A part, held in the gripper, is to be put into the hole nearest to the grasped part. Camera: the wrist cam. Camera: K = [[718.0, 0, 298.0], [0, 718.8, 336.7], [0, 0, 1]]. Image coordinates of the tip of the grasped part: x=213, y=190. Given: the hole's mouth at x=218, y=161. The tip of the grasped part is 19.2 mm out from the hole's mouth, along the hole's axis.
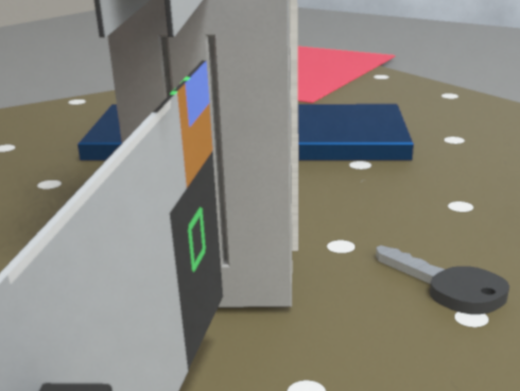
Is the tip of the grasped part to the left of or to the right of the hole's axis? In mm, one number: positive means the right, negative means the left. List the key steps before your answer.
Tip at x=213, y=190, hole at x=218, y=161
Gap along the axis ≈ 19.2 mm
Pushed straight in, it lands at x=221, y=160
Its miss has a component of 3.1 px to the right
Scale that way ≈ 4.34 px/mm
Offset = 3.1 / 4.34 = 0.7 mm
Final answer: 0.7

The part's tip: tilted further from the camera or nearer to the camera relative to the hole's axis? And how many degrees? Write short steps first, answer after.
Tip at x=213, y=190
50 mm back along its center line: x=126, y=333
If it were straight, that would be at x=182, y=311
The difference has a component of 39.5 px further from the camera
At about 5.41 px/mm, that's 39.5 / 5.41 = 7.3 mm
Its back end leans asin(7.3 / 50) = 8° that way, so its tip points nearer to the camera
Final answer: 8 deg nearer

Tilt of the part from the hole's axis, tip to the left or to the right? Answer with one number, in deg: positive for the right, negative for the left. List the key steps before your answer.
Tip at x=213, y=190
50 mm back along its center line: x=126, y=333
If it were straight, that would be at x=182, y=311
The difference has a component of 49.9 px to the left
At about 6.57 px/mm, that's 49.9 / 6.57 = 7.6 mm
Its back end leans asin(7.6 / 50) = 9° that way, so its tip points to the right
Final answer: 9

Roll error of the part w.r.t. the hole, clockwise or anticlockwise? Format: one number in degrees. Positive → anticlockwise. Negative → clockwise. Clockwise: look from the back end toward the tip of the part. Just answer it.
-1
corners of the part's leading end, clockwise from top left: x=202, y=67, x=207, y=67, x=223, y=291, x=219, y=290
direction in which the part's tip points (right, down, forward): [0.19, -0.61, 0.77]
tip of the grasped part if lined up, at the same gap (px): x=210, y=191
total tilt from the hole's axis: 12 deg
